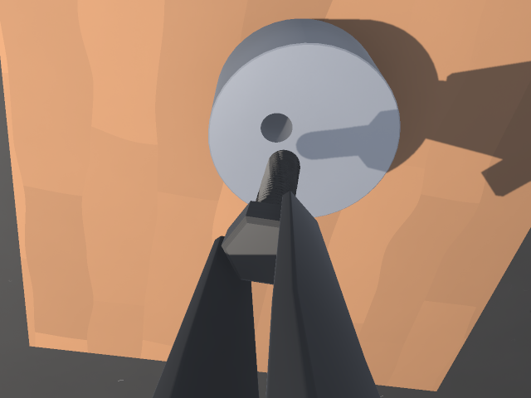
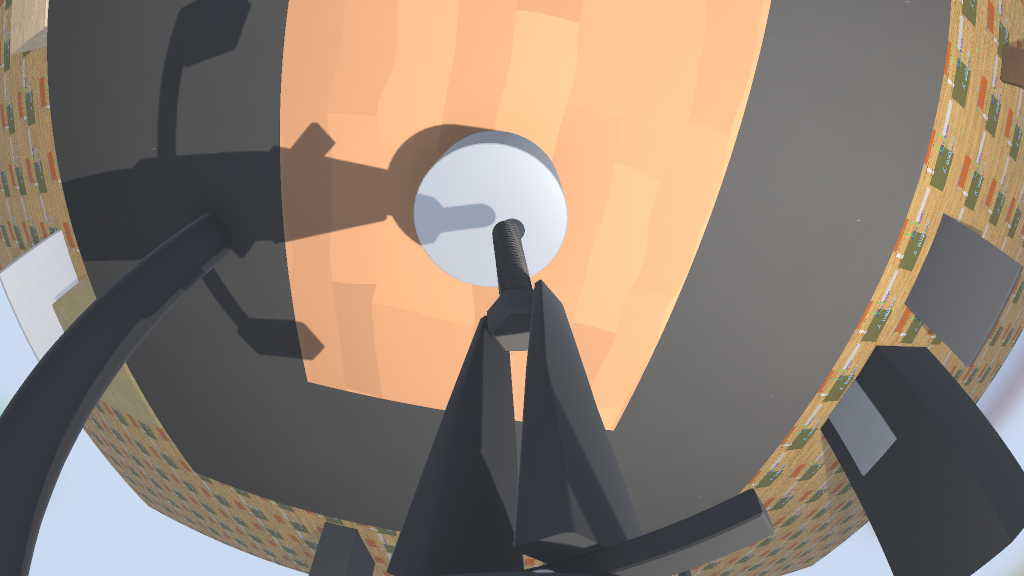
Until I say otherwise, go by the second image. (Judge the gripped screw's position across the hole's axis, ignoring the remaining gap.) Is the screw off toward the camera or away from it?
toward
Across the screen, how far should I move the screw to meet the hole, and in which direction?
3.9 mm to the right
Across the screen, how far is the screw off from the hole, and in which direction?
3.9 mm to the left
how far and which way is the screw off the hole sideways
3.9 mm left
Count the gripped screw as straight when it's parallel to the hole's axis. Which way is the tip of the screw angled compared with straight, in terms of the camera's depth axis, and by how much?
Toward the camera, 6.5°
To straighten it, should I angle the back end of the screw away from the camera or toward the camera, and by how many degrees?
Toward the camera, 6.5 degrees
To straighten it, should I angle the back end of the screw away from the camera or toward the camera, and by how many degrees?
Toward the camera, 6.5 degrees
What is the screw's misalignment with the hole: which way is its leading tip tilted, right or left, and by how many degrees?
Left, 8.1 degrees
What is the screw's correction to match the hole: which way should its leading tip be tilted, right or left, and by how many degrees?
Right, 8.1 degrees
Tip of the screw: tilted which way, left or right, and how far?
8.1° to the left
